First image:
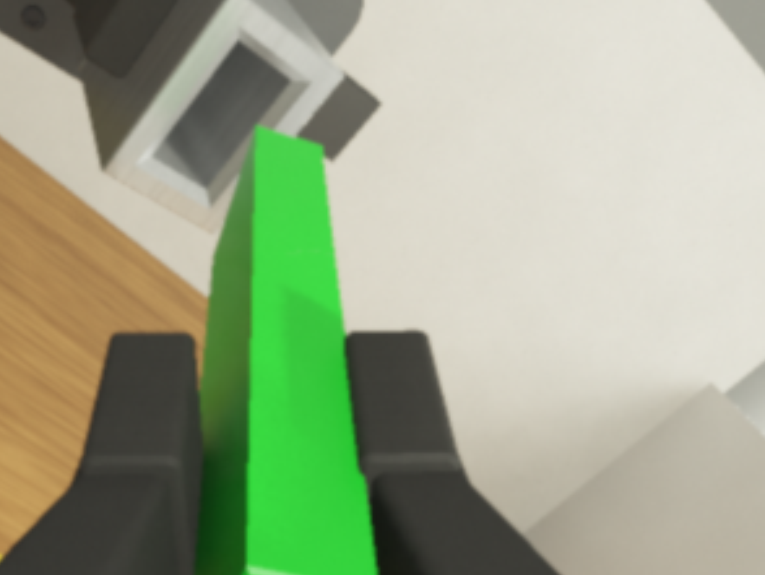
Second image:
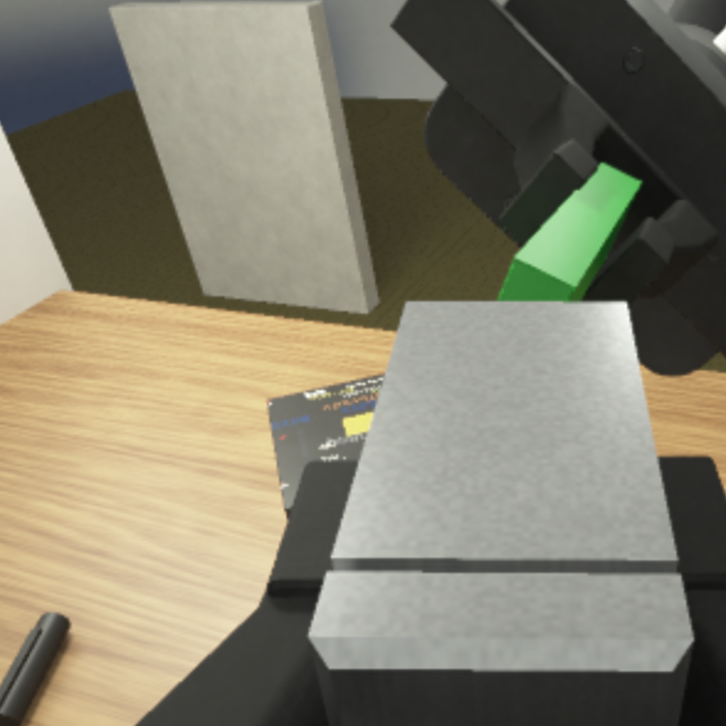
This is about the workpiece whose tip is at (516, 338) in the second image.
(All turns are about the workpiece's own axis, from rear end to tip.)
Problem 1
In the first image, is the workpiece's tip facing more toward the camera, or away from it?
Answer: away
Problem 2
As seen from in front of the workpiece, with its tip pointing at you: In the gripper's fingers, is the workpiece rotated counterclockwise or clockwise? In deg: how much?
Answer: counterclockwise, 19°
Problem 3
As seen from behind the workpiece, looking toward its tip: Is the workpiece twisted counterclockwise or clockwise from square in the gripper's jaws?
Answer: clockwise
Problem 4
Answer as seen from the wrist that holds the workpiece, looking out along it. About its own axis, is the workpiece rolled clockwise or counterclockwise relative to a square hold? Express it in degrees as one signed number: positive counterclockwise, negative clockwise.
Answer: -19
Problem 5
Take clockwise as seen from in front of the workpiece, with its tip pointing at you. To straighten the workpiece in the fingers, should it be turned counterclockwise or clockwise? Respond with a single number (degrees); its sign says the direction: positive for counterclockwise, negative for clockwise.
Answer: -19
